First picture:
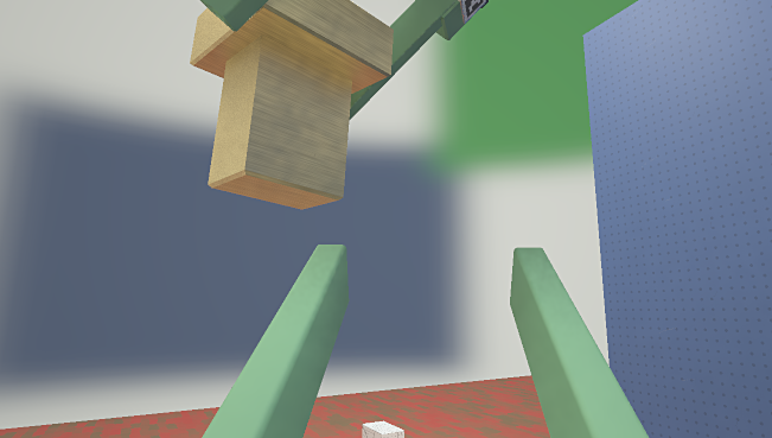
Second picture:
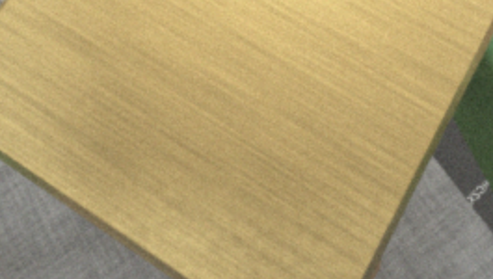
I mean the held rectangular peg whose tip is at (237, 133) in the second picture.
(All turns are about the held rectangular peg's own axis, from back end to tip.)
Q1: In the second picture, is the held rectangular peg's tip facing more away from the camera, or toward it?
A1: Away
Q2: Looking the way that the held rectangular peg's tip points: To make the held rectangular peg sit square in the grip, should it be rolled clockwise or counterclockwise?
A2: Counterclockwise
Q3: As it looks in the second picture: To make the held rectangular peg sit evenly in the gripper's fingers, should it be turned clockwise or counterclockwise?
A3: Counterclockwise
